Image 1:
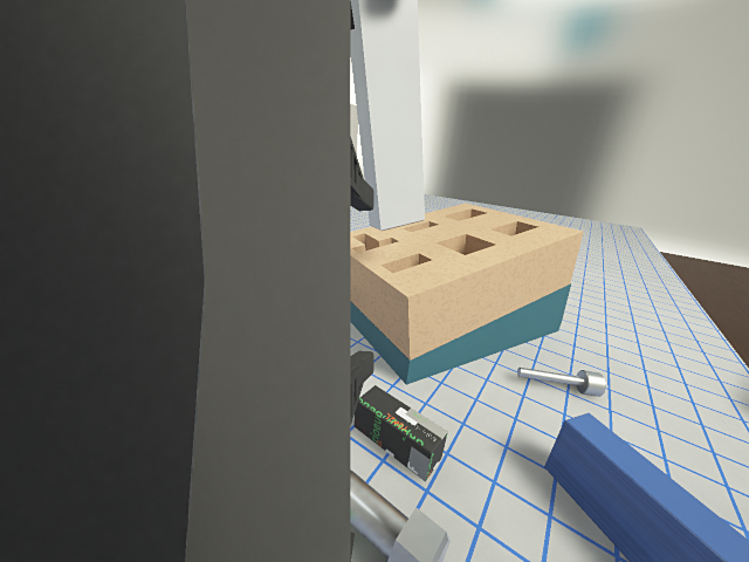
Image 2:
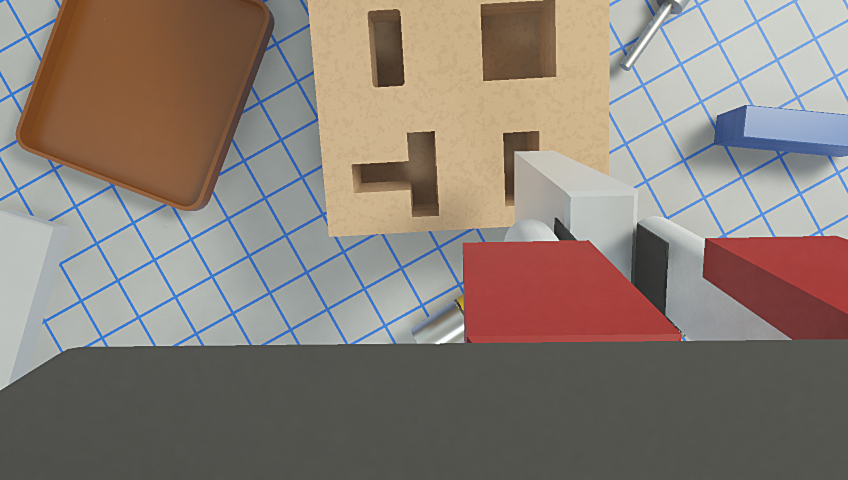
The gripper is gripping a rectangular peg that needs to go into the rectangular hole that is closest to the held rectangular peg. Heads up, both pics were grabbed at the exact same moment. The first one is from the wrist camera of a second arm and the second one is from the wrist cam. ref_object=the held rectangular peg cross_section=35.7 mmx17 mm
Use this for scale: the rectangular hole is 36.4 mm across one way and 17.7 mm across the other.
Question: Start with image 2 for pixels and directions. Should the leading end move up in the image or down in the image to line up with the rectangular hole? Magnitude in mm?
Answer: Up, 6.8 mm

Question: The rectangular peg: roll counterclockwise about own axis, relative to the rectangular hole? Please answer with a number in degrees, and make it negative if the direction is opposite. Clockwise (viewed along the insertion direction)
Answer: -2

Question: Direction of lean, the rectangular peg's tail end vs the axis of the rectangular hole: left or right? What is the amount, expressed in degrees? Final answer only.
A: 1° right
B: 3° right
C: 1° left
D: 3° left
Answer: D

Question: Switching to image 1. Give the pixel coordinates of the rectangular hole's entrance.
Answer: [406, 262]

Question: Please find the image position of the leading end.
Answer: [397, 224]

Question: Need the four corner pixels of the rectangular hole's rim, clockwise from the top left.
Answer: [380, 265], [418, 253], [432, 260], [392, 273]

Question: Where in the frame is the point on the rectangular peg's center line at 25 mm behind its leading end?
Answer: [394, 188]

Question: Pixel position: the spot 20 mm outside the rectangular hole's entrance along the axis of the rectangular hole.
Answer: [405, 238]

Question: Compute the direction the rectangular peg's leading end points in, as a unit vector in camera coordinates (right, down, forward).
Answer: [0.10, 0.90, 0.42]

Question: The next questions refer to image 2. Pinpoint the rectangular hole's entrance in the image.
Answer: [522, 169]

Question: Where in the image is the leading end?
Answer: [533, 191]

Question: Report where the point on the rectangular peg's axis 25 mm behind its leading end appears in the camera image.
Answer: [540, 199]

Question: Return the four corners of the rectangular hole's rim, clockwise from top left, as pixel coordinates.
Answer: [502, 132], [539, 130], [540, 204], [505, 206]

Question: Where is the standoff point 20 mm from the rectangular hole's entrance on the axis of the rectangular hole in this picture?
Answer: [528, 173]

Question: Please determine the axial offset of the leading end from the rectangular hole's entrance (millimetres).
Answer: 32.2 mm

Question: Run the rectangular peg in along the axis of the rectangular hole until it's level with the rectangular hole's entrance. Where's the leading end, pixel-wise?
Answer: [522, 182]

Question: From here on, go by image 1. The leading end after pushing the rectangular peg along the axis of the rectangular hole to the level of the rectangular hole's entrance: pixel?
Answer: [399, 264]
